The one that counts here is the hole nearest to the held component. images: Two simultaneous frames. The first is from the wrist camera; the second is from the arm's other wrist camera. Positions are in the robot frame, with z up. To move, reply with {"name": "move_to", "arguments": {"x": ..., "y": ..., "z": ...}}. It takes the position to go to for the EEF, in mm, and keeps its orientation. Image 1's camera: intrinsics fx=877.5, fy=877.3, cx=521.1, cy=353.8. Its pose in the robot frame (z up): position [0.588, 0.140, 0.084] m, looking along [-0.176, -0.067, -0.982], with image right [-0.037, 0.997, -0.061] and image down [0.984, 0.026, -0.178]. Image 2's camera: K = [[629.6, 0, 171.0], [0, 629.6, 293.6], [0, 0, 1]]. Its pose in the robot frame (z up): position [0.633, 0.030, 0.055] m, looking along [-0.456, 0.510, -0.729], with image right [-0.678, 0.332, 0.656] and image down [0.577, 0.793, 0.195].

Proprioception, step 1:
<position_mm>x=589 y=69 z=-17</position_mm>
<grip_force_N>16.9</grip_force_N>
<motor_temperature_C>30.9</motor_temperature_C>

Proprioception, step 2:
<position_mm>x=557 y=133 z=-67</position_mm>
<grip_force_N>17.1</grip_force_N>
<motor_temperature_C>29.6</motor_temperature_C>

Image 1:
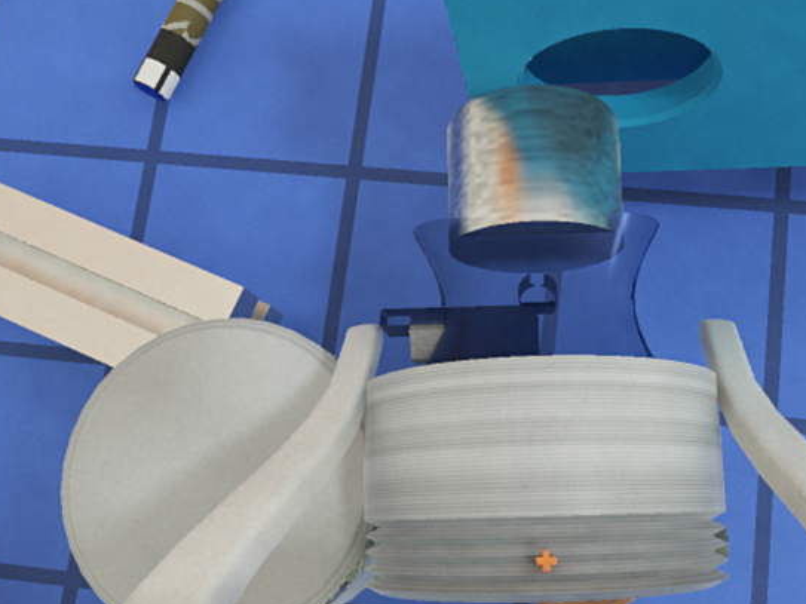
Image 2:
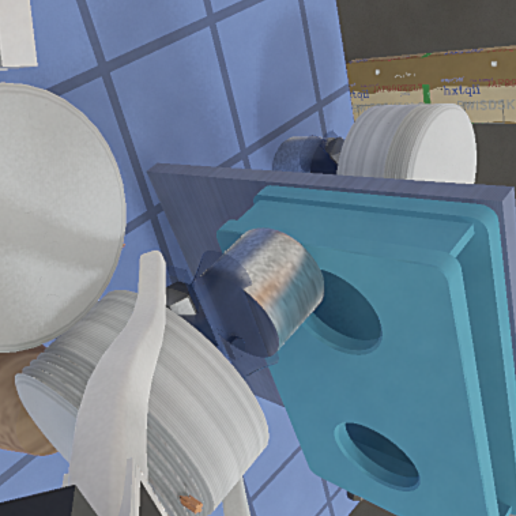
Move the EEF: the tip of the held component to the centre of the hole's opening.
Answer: {"name": "move_to", "arguments": {"x": 556, "y": 147, "z": -54}}

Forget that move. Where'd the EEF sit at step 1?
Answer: x=589 y=69 z=-17
